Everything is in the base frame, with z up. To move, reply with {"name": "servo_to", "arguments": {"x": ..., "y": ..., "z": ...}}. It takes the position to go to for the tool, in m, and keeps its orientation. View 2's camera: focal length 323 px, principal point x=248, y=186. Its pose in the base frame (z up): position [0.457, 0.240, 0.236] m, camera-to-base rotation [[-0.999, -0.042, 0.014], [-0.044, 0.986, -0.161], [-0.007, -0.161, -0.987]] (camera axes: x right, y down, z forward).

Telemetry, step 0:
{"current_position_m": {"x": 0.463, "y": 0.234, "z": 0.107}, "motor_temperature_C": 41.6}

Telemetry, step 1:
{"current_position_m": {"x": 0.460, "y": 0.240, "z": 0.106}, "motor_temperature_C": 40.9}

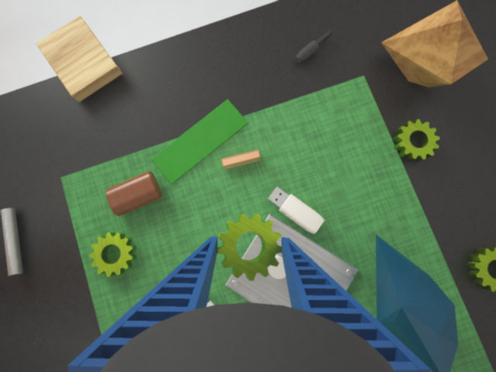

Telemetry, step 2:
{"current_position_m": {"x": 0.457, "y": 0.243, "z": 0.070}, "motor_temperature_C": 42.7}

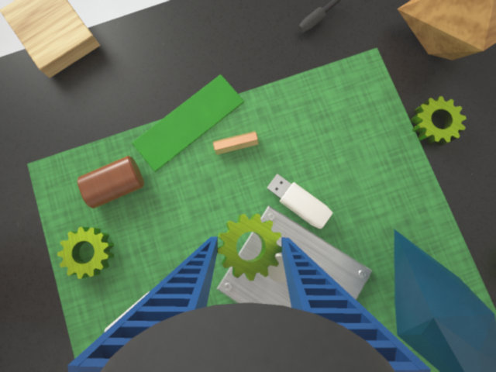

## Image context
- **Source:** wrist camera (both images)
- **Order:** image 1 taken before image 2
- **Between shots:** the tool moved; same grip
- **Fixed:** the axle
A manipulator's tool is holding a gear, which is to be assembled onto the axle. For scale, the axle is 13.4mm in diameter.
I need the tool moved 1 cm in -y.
{"name": "servo_to", "arguments": {"x": 0.457, "y": 0.233, "z": 0.070}}
